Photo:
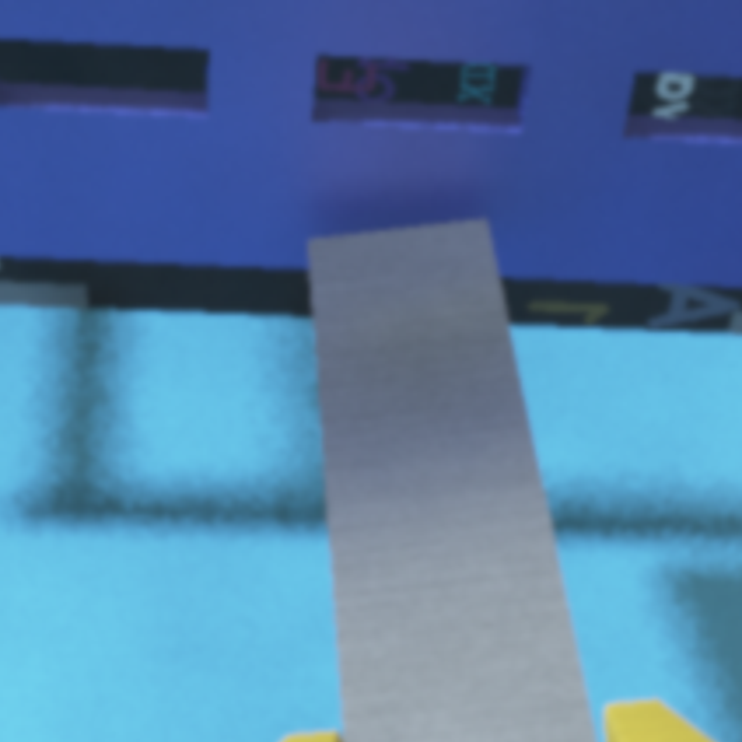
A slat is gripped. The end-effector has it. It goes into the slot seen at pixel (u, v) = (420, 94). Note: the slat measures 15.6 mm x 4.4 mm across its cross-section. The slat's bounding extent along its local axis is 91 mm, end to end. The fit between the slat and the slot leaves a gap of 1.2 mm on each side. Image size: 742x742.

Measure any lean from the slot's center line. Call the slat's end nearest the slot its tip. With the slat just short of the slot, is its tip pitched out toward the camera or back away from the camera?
Back away from the camera
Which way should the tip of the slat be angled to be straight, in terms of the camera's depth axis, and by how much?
Toward the camera, 9°
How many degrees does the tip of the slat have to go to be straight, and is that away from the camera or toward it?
9°, toward the camera
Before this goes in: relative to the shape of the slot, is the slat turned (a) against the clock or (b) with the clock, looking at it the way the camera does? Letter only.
a
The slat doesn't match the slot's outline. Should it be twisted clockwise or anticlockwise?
clockwise
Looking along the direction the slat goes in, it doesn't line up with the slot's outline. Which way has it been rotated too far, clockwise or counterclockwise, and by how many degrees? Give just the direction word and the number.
counterclockwise 10
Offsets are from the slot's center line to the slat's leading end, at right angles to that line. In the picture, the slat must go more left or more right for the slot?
More right
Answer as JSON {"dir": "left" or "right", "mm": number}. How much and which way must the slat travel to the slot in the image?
{"dir": "right", "mm": 3.0}
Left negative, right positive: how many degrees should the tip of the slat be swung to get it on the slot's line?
2°
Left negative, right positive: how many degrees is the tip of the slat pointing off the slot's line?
-2°
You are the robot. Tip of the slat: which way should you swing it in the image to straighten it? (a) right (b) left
a
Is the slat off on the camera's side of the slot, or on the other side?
the other side
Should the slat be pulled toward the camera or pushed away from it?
pulled
